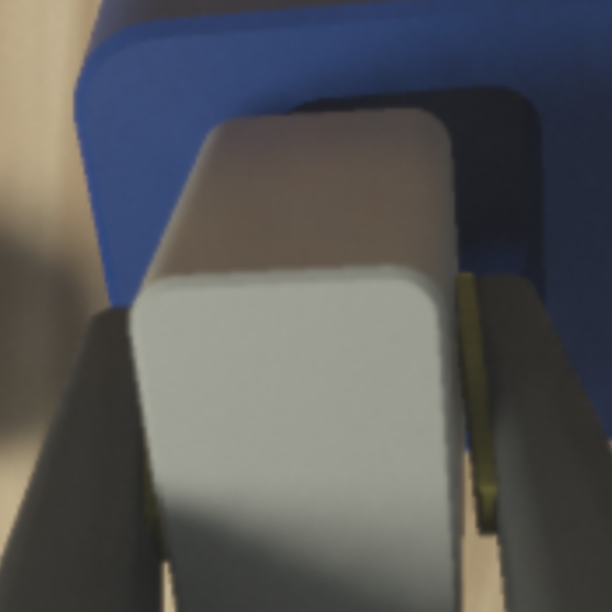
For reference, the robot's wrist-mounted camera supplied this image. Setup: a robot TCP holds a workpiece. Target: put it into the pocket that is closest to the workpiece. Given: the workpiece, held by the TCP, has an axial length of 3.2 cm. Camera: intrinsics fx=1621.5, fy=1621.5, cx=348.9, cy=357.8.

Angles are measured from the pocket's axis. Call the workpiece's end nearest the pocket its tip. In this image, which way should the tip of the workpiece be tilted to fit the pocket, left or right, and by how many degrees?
Left, 4 degrees

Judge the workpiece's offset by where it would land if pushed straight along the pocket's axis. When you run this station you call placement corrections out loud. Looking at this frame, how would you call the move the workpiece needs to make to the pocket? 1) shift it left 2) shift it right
2

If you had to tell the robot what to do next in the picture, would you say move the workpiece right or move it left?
I'd say move it right.

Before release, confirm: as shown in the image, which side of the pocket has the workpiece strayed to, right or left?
Left

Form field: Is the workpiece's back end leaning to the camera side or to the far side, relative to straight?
The back end leans 7° to the camera side.

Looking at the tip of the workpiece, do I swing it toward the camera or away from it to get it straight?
Toward

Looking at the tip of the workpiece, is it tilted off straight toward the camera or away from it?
Away
